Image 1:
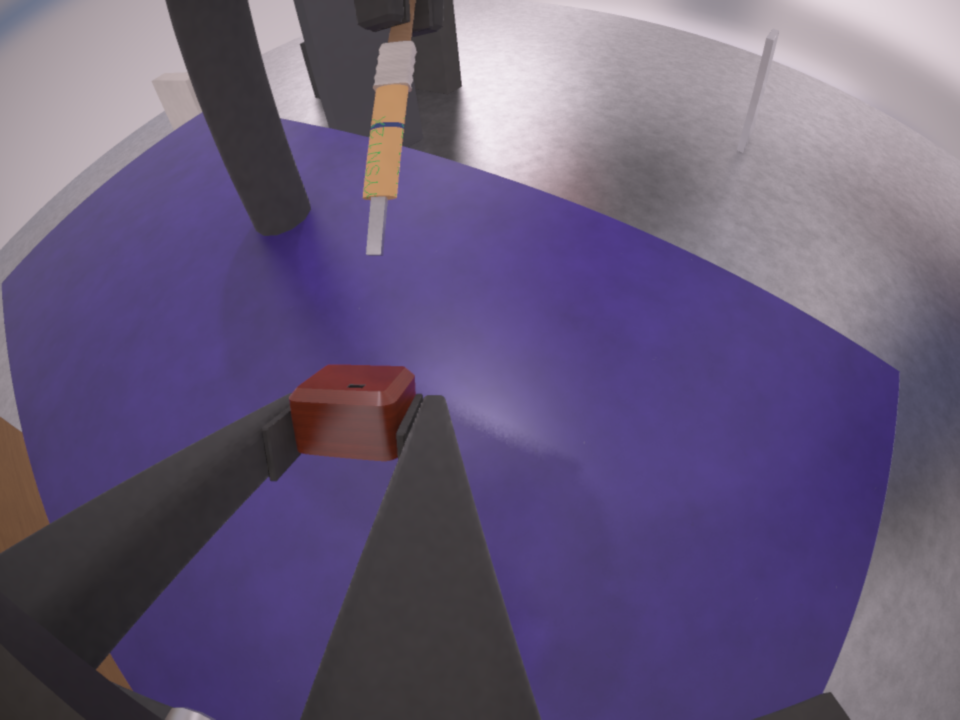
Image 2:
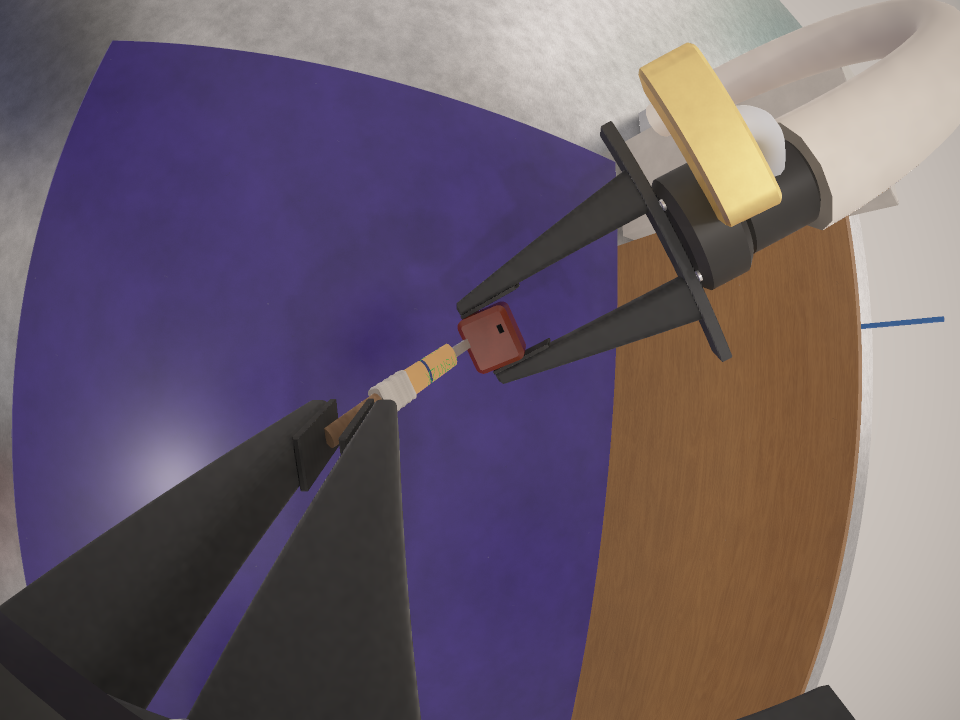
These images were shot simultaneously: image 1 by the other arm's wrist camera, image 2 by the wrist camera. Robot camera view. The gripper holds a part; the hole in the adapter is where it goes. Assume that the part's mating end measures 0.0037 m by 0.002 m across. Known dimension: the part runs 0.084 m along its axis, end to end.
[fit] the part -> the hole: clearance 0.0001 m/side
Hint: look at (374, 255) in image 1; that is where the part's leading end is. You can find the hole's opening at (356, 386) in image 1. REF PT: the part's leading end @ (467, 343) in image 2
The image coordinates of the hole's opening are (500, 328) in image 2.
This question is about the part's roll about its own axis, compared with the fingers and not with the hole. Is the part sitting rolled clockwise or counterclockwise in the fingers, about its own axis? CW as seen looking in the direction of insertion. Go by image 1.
Counterclockwise
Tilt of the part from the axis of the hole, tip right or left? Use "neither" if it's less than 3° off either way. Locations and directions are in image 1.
Left
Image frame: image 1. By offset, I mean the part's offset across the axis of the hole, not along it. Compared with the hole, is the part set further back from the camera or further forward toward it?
Further back
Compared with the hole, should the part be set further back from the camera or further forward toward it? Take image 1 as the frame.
Further forward
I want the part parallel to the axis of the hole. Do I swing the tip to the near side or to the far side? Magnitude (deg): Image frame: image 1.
Far side, 13.2°
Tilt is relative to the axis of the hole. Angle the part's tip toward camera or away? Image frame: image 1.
away
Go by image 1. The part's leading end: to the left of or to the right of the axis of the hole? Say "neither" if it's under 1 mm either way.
Right
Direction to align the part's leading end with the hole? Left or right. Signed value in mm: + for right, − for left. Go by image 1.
-6.6
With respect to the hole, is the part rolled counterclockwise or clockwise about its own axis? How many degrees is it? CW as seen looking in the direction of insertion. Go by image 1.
Unclear from this view: probably between 22.0° clockwise and 8.0° counterclockwise. A closer look or another angle would help.
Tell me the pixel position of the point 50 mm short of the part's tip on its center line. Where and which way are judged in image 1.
(393, 78)
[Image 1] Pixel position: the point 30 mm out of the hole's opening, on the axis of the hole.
(346, 258)
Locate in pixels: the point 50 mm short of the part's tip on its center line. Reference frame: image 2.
(399, 389)
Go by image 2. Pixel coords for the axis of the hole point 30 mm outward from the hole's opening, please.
(491, 342)
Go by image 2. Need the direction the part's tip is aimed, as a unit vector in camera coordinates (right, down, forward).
[0.40, -0.31, 0.86]
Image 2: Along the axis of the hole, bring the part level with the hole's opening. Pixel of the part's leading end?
(479, 329)
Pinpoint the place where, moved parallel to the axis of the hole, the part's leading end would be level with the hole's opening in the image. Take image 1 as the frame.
(381, 374)
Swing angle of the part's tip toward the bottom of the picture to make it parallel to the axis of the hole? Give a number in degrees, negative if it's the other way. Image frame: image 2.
4.7
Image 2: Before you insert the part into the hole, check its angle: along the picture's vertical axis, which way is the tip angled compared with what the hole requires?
Up
